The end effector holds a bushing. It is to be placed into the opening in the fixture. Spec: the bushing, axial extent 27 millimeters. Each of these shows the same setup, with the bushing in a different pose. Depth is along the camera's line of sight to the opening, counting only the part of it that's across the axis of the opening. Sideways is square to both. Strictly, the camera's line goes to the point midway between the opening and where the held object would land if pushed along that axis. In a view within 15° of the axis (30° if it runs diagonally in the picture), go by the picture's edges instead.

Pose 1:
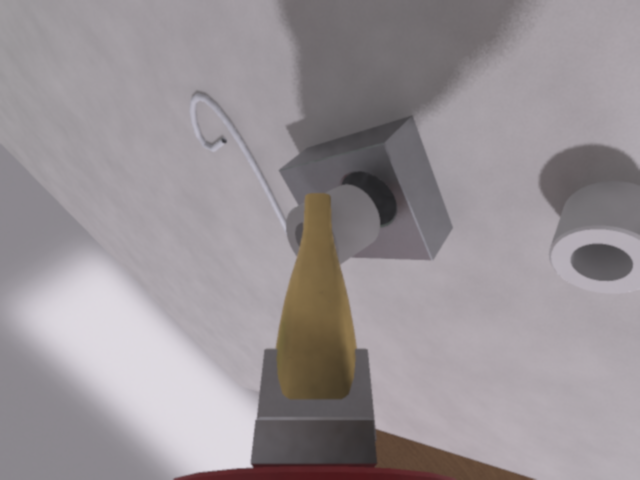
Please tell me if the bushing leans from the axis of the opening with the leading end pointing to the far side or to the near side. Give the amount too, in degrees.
6° to the far side
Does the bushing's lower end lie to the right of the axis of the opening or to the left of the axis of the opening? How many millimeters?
0.1 mm right

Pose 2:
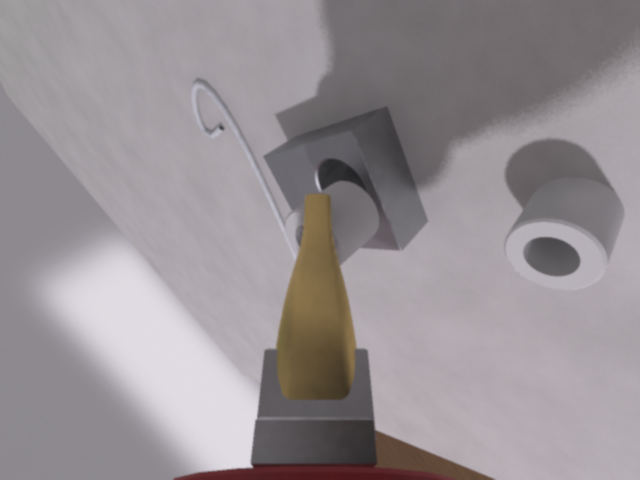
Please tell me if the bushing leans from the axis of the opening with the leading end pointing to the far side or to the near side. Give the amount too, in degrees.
5° to the far side
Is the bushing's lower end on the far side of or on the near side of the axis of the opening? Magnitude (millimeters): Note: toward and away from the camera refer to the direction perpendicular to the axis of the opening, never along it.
7.4 mm to the near side
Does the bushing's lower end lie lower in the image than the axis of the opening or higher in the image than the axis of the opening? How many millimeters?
11.2 mm lower

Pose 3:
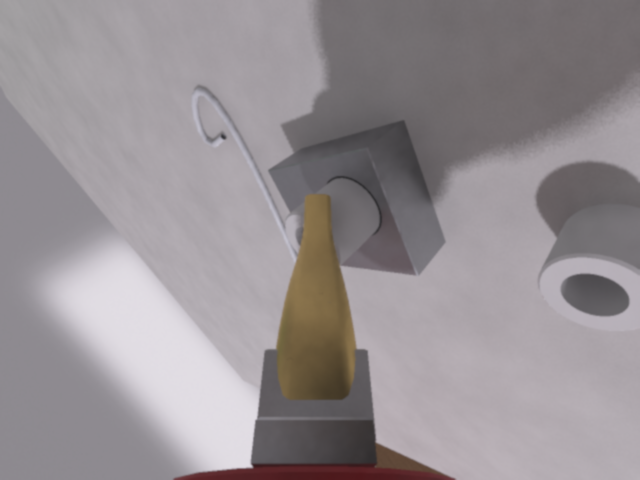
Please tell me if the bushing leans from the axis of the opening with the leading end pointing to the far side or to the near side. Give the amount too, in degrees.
0°
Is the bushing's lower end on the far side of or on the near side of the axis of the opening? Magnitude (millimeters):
0.0 mm
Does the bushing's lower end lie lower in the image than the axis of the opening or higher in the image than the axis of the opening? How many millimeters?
0.0 mm

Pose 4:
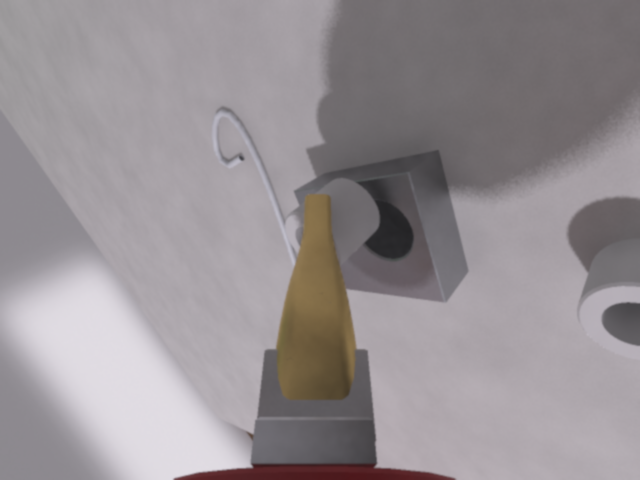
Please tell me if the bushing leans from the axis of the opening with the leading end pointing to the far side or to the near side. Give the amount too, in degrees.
6° to the near side
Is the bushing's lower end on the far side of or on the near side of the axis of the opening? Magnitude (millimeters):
0.8 mm to the far side
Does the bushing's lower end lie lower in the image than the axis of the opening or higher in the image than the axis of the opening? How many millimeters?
16.3 mm higher

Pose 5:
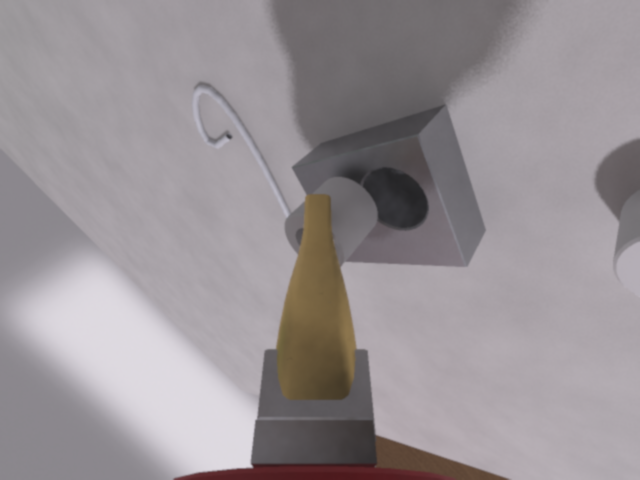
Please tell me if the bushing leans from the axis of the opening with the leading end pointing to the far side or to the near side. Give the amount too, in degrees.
0°
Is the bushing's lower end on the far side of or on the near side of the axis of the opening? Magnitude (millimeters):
14.2 mm to the far side
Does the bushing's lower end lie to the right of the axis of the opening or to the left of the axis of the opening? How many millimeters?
12.7 mm left

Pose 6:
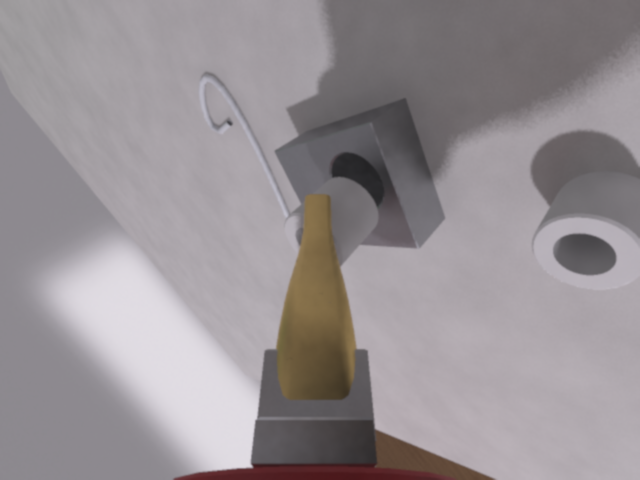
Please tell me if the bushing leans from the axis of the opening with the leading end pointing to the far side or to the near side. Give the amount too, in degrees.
2° to the far side
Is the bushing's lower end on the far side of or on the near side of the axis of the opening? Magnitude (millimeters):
0.8 mm to the near side
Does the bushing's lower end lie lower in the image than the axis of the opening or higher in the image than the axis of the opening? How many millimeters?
6.0 mm lower

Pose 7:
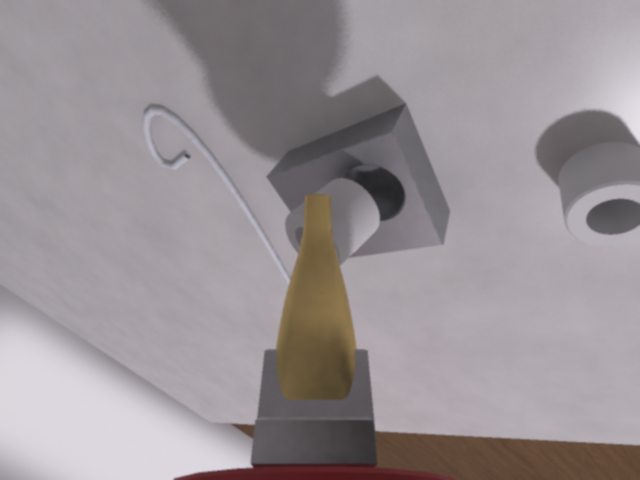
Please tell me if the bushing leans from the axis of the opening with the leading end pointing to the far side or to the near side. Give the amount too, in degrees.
7° to the near side
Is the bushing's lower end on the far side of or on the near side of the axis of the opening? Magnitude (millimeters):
2.9 mm to the far side
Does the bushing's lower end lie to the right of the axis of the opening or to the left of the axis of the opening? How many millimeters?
5.1 mm left

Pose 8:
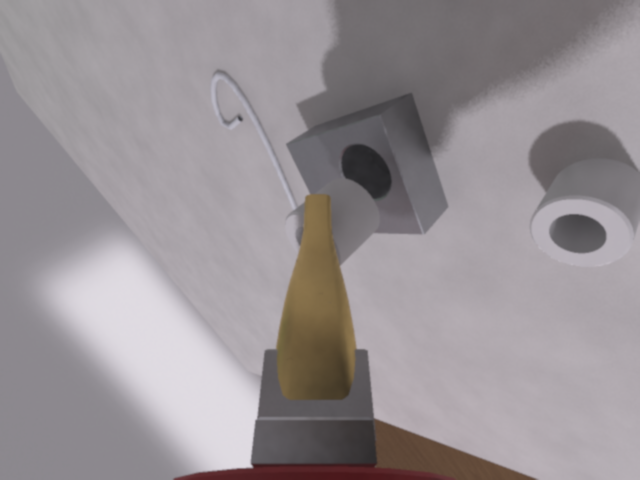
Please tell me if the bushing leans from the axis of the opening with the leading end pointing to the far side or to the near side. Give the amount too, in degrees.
0°
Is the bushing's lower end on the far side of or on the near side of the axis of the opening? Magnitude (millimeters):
5.8 mm to the near side
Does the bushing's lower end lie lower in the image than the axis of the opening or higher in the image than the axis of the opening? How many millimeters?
8.3 mm lower
